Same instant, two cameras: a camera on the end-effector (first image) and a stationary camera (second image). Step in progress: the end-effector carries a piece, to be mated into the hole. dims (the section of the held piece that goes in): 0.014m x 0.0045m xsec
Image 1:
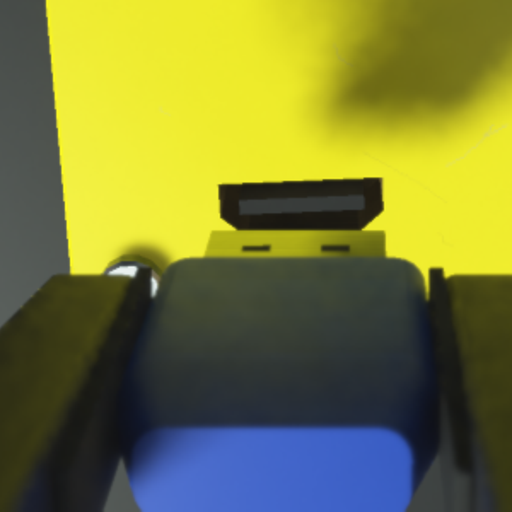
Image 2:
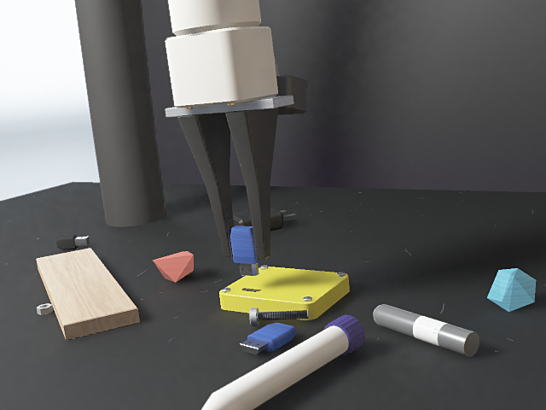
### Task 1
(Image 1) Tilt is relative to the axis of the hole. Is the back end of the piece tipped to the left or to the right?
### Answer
left
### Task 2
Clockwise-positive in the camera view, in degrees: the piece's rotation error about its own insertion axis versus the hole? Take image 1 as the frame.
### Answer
2°
